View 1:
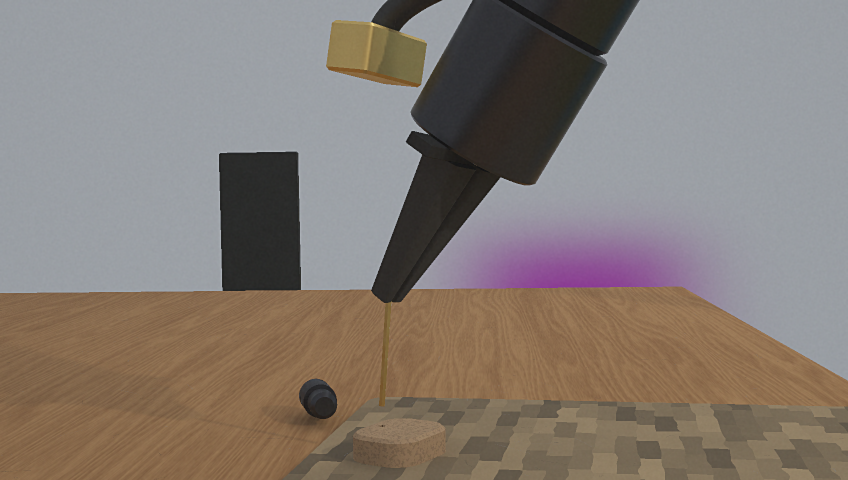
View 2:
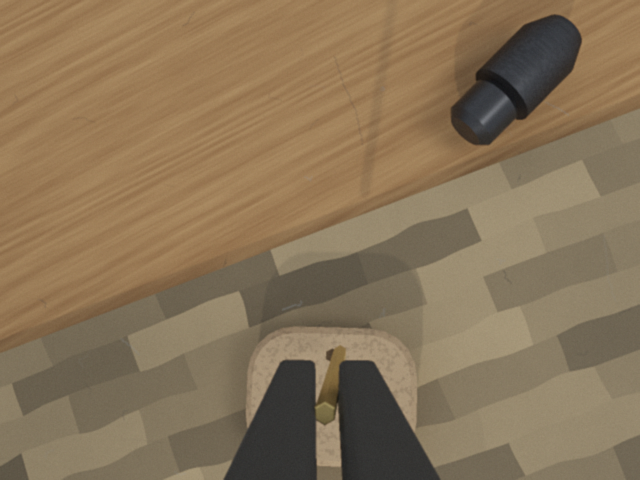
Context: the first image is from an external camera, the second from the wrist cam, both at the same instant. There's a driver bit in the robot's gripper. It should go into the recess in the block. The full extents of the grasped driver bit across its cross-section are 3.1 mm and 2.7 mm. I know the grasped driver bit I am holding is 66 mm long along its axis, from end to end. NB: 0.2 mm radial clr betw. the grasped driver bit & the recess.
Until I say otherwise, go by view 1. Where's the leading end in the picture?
[381, 405]
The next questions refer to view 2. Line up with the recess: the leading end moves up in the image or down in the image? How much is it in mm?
Down, 1 mm
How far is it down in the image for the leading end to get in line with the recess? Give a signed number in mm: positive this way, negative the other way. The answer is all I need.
1
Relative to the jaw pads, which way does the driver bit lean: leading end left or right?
Right
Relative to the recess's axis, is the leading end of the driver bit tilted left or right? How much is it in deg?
Left, 1 degree
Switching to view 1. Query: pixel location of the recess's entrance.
[381, 426]
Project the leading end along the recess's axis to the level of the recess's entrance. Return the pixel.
[382, 424]
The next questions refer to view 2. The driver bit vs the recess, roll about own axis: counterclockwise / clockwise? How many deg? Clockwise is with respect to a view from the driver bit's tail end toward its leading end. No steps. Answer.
Counterclockwise, 1 degree
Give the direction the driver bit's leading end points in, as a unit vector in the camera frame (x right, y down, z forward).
[0.06, 0.05, 1.00]
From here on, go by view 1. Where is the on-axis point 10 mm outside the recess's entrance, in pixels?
[381, 405]
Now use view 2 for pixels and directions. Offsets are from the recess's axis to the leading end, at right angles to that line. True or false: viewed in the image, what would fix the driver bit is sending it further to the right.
False
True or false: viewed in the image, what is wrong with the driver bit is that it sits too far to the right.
True
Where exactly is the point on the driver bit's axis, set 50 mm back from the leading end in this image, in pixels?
[330, 391]
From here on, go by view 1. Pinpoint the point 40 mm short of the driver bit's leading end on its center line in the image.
[387, 322]
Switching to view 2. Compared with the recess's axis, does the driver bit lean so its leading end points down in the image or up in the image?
Up
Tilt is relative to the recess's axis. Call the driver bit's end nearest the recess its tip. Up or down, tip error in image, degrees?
Up 5°
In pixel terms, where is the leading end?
[340, 351]
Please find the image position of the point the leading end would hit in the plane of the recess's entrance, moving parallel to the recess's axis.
[341, 350]
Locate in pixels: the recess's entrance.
[332, 355]
